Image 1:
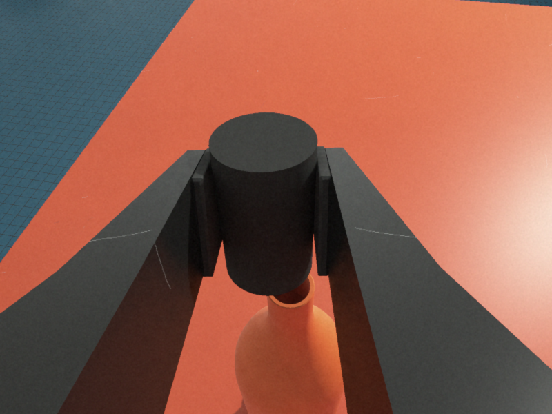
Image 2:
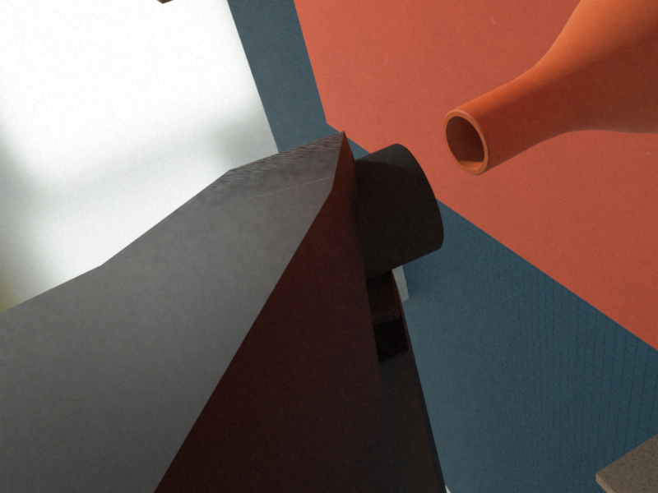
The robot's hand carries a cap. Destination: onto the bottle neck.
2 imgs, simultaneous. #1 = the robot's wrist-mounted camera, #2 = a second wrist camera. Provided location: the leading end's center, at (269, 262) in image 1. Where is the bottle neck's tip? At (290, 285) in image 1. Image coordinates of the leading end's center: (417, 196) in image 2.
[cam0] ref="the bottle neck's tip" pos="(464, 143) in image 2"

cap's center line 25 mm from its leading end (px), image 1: (264, 158)
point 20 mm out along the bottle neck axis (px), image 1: (289, 234)
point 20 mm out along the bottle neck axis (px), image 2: (352, 201)
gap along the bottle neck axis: 10.0 mm
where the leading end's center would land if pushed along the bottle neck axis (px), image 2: (470, 168)
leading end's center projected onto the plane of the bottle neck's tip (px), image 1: (271, 285)
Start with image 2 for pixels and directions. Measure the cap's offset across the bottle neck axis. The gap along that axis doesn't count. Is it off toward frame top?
No
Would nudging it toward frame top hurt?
No
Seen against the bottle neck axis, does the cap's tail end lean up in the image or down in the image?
up
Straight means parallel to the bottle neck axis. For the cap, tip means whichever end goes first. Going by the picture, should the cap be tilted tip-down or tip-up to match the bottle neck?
tip-up
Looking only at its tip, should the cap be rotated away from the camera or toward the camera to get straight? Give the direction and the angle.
Away from the camera, 10°
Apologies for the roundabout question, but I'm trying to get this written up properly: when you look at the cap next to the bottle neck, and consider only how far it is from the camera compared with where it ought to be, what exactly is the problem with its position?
It's too far from the camera
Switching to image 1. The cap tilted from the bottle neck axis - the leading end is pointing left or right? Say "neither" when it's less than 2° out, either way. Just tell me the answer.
neither
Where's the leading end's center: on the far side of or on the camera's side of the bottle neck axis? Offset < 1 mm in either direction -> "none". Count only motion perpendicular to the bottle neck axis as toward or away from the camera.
none
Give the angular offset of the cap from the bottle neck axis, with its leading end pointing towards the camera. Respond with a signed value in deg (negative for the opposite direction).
11
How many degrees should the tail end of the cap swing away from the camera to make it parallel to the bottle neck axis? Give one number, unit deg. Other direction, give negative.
-11
